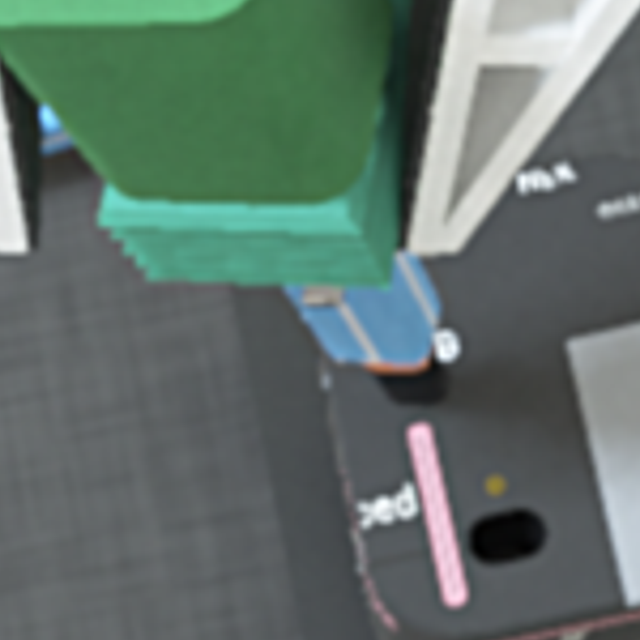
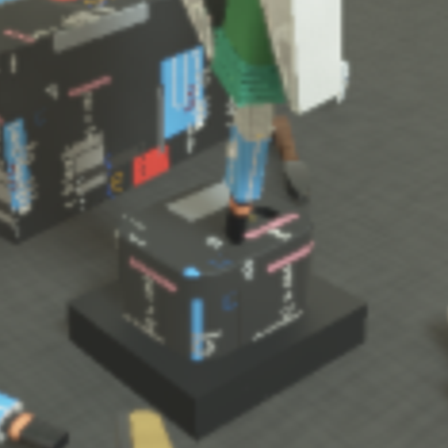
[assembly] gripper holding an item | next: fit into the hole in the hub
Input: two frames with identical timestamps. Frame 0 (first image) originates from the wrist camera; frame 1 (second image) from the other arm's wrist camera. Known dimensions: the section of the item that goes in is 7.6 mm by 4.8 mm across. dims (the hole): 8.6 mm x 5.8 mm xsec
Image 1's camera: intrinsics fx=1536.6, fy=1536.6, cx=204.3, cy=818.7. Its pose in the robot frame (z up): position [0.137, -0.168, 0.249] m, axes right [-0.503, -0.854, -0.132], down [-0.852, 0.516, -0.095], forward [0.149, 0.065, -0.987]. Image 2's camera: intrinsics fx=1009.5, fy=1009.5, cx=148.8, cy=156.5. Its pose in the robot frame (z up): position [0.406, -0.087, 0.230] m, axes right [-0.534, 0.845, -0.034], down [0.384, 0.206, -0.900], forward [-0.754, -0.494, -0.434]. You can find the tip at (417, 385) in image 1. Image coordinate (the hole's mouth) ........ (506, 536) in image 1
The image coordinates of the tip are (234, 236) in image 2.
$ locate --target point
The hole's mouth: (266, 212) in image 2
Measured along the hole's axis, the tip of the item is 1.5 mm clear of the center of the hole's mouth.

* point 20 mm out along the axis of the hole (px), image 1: (519, 478)
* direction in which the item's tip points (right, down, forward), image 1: [0.33, 0.07, 0.94]
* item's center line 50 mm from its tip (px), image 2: (258, 83)
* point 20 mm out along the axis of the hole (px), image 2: (267, 150)
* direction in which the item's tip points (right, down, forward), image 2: [-0.07, 0.81, 0.58]
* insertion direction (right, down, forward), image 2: [0.03, 0.90, 0.43]
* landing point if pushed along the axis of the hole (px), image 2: (234, 241)
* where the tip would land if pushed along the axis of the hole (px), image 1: (417, 390)
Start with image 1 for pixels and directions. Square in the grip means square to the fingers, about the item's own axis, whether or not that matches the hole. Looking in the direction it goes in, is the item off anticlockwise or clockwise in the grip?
clockwise
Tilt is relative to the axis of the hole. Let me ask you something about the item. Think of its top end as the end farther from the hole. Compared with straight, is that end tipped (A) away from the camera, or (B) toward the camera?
B
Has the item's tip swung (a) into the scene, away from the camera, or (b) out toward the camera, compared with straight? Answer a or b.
a
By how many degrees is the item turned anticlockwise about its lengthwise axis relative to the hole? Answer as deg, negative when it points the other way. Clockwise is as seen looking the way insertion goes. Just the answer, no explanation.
-22
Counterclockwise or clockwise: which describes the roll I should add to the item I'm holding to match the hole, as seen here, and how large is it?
Counterclockwise, 22°.
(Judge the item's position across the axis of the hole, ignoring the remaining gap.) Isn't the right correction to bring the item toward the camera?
Yes
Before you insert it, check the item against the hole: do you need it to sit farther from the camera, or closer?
Closer
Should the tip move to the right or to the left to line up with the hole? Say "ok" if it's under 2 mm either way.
right
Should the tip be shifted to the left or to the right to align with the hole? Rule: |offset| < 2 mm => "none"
right
